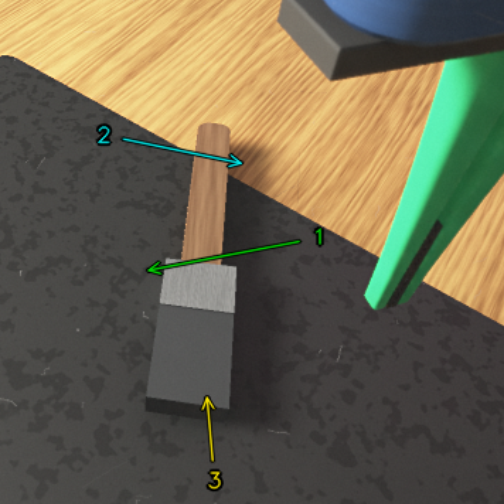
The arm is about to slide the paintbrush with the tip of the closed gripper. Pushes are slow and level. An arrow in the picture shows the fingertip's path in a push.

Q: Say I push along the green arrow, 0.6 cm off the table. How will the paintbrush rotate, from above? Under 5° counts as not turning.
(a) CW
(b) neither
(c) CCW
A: c
